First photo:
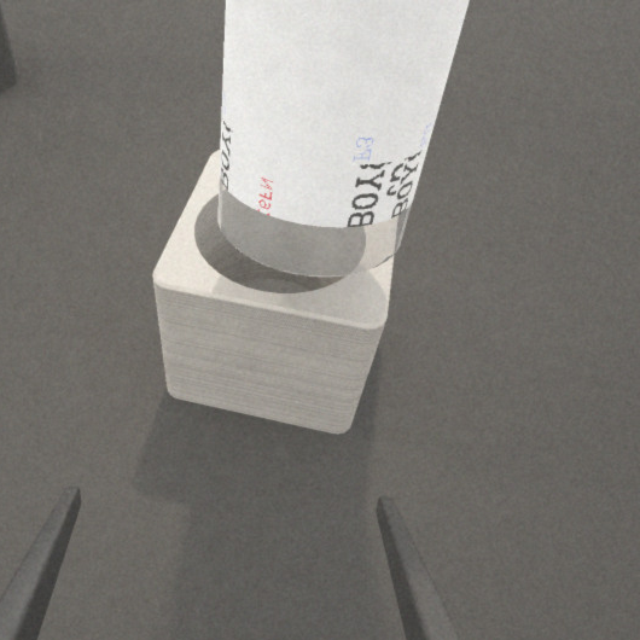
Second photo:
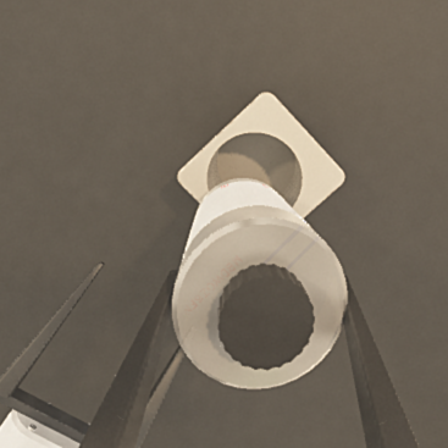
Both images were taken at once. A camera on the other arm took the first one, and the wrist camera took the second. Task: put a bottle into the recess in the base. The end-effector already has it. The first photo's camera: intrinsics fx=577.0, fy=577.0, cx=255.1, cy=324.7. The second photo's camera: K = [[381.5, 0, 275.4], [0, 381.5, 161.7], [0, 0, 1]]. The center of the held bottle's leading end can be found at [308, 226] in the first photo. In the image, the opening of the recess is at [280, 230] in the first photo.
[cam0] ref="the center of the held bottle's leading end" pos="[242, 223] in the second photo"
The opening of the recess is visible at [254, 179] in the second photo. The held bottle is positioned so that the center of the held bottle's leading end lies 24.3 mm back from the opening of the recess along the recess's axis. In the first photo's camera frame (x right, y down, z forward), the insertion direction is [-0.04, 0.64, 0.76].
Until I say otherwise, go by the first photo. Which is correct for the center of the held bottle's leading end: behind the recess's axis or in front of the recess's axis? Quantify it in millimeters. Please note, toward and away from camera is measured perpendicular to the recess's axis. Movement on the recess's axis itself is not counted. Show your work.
The first photo: leading end at [308, 226], recess at [280, 230]
The second photo: leading end at [242, 223], recess at [254, 179]
Let g be the gap along the axis, d the offset away from the first photo's camera, and s the offset to the right in the first photo
s ≈ 10.5 mm
In the first photo it looks 2.4 mm out along the axis: 0.76 g + 0.65 d - 0.02 s = 2.4
In the second photo it looks 31.1 mm out along the axis: 0.23 g - 0.8 d + 0.55 s = 31.1
Solving: g = 24.5 mm, d = -24.6 mm
Answer: In front, 24.6 mm

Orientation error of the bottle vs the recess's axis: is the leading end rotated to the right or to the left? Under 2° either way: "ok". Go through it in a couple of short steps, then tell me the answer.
Leading end at [308, 226]
50 mm back along its center line: [331, 79]
If it were straight, that would be at [328, 90]
The difference has a component of 2.0 px to the right
At about 3.46 px/mm, that's 2.0 / 3.46 = 0.6 mm
Its tail end leans asin(0.6 / 50) = 1° that way, so its leading end points to the left
Answer: ok

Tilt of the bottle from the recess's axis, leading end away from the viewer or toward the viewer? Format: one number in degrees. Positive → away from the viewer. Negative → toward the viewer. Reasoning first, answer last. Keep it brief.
If it were straight, the bottle would be seen about 50° from end-on
It's seen about 60° from end-on
Its tail end leans 60 - 50 = 10° away from the viewer, so its leading end points toward the viewer
Answer: -10

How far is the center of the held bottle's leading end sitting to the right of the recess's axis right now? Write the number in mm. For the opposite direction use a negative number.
10.5
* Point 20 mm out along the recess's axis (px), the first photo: [284, 190]
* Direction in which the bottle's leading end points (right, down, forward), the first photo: [-0.08, 0.76, 0.65]
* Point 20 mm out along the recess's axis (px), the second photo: [254, 186]
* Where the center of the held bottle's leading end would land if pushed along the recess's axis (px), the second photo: [244, 212]
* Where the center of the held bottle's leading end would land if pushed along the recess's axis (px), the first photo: [301, 275]
